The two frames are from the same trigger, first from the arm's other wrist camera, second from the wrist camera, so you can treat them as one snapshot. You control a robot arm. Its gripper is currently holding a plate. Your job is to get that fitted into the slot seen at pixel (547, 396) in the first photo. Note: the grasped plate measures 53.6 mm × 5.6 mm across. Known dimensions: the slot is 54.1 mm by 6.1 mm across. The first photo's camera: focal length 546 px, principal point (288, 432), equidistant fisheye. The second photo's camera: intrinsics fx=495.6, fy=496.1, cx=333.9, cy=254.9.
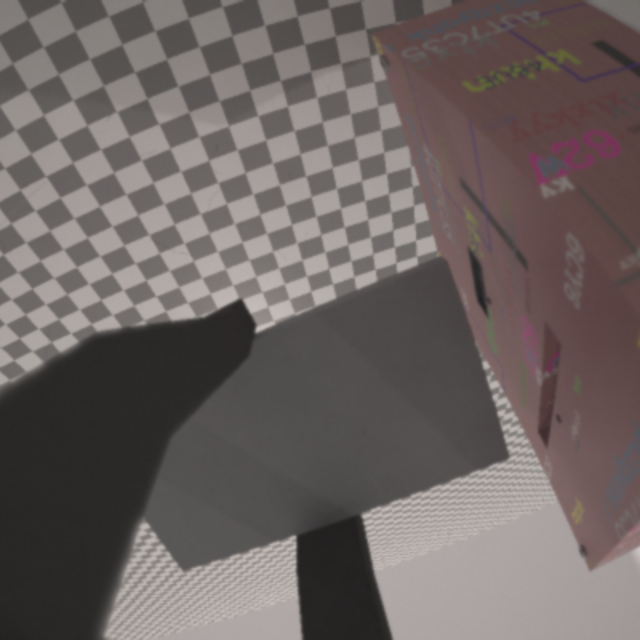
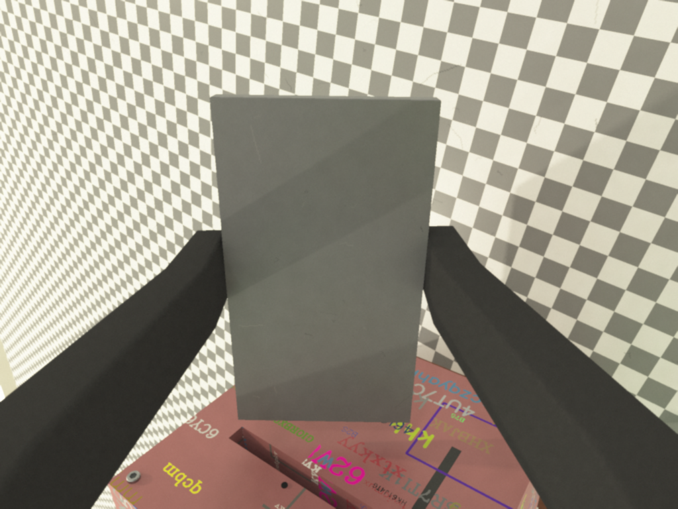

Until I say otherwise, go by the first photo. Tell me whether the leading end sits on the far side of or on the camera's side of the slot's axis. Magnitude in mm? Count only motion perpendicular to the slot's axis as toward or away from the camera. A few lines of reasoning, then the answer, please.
The first photo: leading end at (480, 362), slot at (547, 396)
The second photo: leading end at (324, 415), slot at (297, 471)
Let g be the gap along the axis, d the offset away from the first photo's camera, and s the offset downward in the first photo
s ≈ -13.4 mm
In the first photo it looks 11.2 mm out along the axis: 0.97 g + 0.24 d + 0.01 s = 11.2
In the second photo it looks 15.3 mm out along the axis: 0.64 g + 0.72 d - 0.27 s = 15.3
Solving: g = 9.8 mm, d = 7.5 mm
Answer: far side, 7.5 mm
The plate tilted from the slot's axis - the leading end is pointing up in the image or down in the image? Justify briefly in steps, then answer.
Leading end at (480, 362)
50 mm back along its center line: (288, 437)
If it were straight, that would be at (291, 447)
The difference has a component of 10.9 px up in the image
At about 4.07 px/mm, that's 10.9 / 4.07 = 2.7 mm
Its tail end leans asin(2.7 / 50) = 3° that way, so its leading end points down in the image
Answer: down
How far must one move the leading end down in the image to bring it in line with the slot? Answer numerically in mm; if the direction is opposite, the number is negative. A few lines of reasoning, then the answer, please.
Leading end at (480, 362), slot at (547, 396)
Gap along the axis ≈ 9.8 mm
Pushed straight in, it lands at (516, 346)
Its miss has a component of 58.5 px up in the image
Scale that way ≈ 4.36 px/mm
Offset = 58.5 / 4.36 = 13.4 mm
Answer: 13.4
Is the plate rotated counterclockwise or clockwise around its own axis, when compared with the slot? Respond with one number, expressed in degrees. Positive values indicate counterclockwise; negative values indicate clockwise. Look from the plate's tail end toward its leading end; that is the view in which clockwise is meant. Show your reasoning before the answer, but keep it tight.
Across its leading end, its midline runs from (444, 257) to (507, 452)
Matched to the slot, that would run from (470, 295) to (486, 409)
So it's rolled about 36° counterclockwise
Answer: 36
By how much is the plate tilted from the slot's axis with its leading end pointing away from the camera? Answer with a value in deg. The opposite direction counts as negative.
-1
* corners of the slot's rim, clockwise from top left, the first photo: (544, 319), (560, 344), (547, 450), (537, 431)
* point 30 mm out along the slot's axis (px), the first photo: (427, 451)
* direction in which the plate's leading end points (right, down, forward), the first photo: [0.90, -0.35, -0.24]
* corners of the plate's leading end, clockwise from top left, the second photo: (241, 407), (407, 410), (409, 423), (238, 420)
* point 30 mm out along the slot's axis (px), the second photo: (290, 396)
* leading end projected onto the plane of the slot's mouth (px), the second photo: (325, 437)
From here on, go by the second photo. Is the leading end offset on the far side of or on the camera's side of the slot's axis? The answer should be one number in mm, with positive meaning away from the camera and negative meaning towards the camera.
12.2
